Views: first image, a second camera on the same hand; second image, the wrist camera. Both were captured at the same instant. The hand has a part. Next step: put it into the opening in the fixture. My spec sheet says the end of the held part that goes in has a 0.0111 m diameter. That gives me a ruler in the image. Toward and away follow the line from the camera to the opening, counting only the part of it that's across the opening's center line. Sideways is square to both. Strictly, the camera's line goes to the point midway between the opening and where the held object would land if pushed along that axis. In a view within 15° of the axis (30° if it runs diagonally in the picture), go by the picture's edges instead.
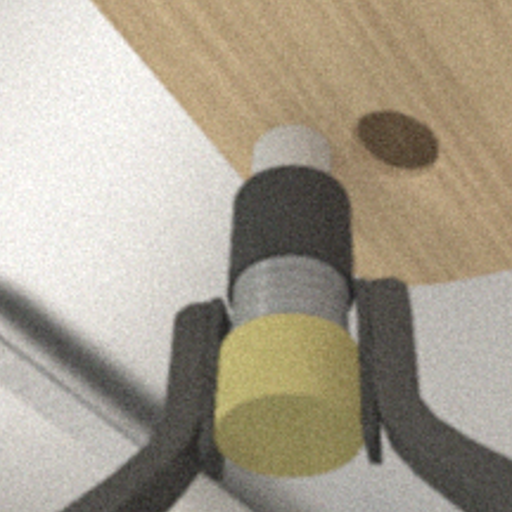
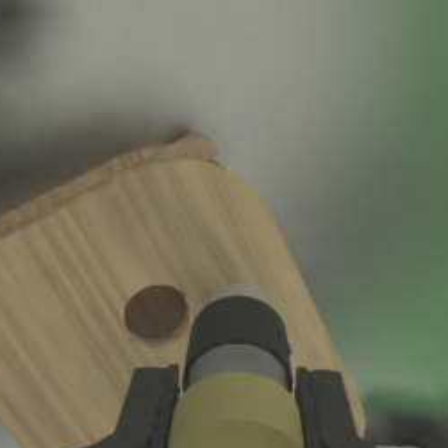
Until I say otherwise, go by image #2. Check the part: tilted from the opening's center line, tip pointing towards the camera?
No
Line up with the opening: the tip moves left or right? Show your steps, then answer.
Tip at (238, 310), opening at (157, 316)
Gap along the axis ≈ 2.5 mm
Pushed straight in, it lands at (234, 304)
Its miss has a component of 68.9 px right
Scale that way ≈ 5.47 px/mm
Offset = 68.9 / 5.47 = 12.6 mm
Final answer: Left
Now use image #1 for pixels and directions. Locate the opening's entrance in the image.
(394, 147)
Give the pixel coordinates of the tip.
(292, 153)
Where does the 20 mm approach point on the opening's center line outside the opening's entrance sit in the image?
(347, 251)
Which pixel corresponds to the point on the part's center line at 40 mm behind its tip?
(289, 378)
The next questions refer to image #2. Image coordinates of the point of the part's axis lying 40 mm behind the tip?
(236, 436)
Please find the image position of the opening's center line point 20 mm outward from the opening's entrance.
(189, 369)
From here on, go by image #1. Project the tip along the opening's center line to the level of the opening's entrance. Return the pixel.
(298, 142)
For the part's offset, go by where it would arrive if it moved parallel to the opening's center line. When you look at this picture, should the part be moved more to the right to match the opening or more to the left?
right
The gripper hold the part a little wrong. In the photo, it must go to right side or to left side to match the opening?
Right side
